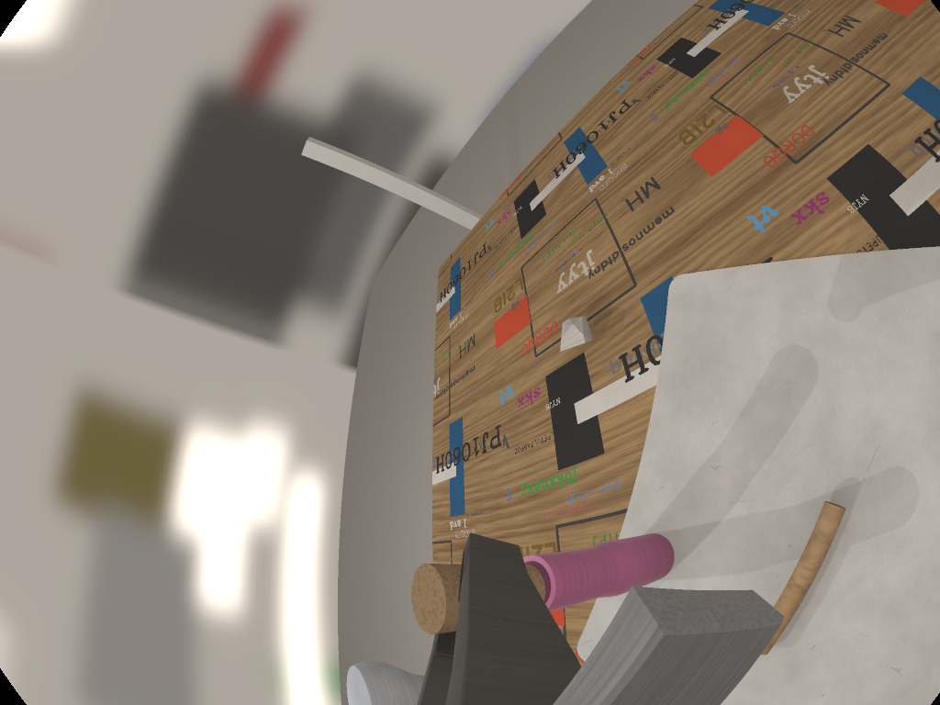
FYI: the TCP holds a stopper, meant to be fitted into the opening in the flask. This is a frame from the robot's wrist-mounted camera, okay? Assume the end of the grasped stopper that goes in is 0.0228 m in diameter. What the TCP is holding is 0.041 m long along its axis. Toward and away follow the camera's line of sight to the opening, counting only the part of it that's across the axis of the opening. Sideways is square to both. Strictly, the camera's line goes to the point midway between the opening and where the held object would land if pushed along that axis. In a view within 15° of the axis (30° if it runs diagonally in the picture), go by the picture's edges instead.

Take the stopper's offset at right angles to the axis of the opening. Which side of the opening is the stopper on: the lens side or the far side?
the lens side

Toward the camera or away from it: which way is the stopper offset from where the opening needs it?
Toward

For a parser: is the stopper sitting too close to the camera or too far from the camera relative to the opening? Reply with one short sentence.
It is too close to the camera.
